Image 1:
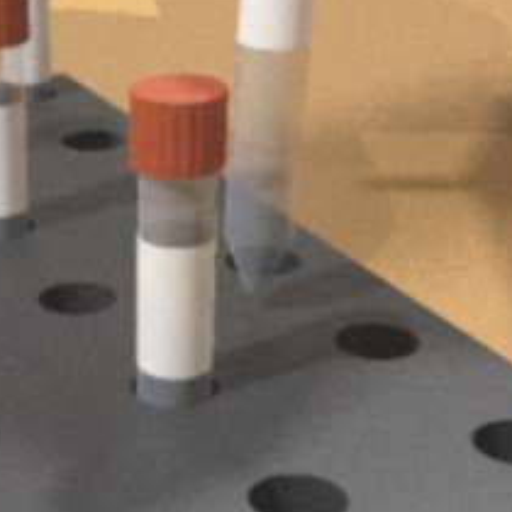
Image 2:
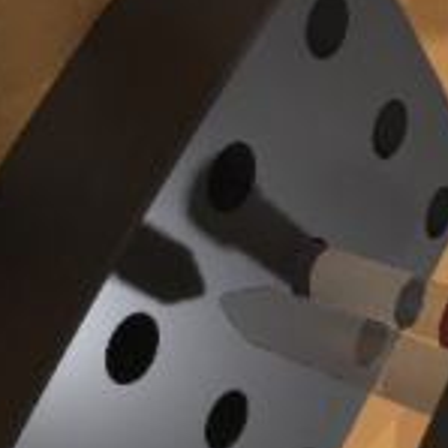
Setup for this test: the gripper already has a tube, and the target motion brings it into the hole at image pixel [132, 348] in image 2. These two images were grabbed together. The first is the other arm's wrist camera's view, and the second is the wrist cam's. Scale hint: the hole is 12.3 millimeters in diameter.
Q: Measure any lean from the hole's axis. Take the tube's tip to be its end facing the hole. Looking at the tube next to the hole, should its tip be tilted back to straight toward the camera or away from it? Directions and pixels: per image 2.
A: Its tip should be tilted back toward the camera.
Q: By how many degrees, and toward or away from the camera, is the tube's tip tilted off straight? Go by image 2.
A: 3 degrees, away from the camera.
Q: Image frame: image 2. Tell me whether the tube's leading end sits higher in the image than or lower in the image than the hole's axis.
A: higher
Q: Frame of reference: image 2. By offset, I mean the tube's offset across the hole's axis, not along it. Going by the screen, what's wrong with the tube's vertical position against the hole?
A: It's high
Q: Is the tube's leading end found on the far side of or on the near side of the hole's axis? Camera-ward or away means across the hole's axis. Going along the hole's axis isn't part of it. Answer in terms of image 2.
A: far side
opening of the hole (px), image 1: (263, 260)
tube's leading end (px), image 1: (254, 290)
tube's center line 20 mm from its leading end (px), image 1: (264, 162)
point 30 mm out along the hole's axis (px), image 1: (270, 80)
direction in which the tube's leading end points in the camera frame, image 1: [-0.01, 0.91, 0.42]
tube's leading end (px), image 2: (223, 300)
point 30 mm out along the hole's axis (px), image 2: (276, 411)
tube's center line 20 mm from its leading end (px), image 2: (312, 334)
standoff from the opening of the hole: 0.3 cm
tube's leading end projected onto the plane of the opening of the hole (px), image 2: (209, 294)
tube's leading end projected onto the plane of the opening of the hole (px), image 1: (253, 309)
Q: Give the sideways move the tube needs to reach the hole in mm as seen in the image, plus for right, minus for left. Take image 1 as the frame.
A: +1 mm
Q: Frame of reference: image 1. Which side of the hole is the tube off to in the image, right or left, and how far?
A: Left, 1 mm
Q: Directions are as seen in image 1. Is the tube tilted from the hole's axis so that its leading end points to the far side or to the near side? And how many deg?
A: near side, 3°
